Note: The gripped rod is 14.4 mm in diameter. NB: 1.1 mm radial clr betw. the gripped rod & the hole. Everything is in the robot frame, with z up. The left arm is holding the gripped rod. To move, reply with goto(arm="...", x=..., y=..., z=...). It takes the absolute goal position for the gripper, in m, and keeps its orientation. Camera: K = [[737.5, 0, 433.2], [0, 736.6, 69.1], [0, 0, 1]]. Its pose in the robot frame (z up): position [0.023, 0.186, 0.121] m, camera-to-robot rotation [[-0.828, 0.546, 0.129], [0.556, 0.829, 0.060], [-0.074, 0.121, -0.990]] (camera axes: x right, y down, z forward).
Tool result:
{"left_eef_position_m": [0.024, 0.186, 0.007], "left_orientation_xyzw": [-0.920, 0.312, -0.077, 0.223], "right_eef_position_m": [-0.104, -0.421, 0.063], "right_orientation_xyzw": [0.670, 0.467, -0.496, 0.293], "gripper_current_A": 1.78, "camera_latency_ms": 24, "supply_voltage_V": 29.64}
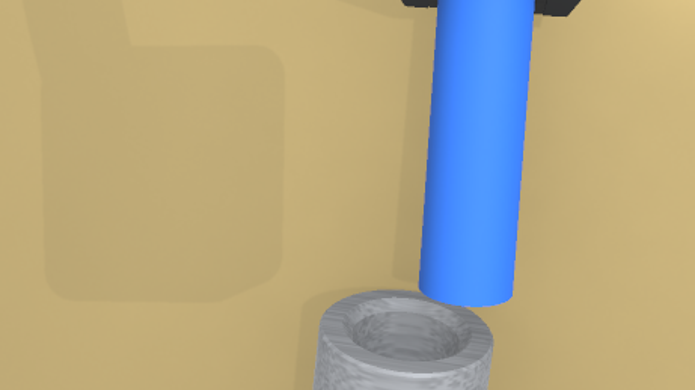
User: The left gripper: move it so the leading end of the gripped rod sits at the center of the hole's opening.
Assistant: goto(arm="left", x=0.035, y=0.186, z=0.008)
